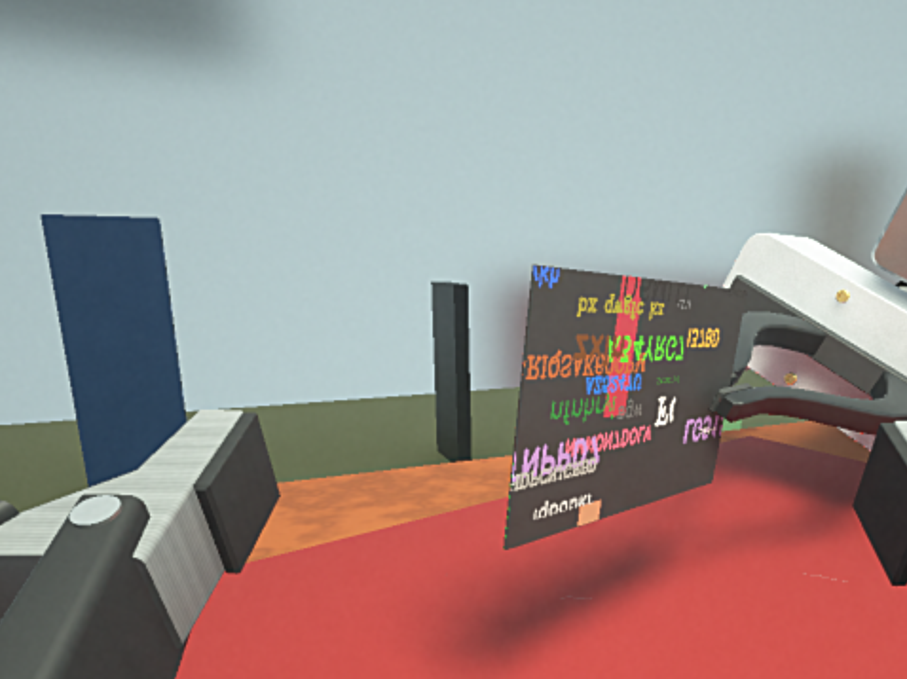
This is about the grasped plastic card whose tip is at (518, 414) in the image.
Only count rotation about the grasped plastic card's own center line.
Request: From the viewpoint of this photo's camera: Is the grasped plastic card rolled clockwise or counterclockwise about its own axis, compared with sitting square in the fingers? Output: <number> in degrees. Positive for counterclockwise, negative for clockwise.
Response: 22

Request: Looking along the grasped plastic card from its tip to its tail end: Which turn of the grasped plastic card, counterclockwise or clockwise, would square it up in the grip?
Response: Clockwise
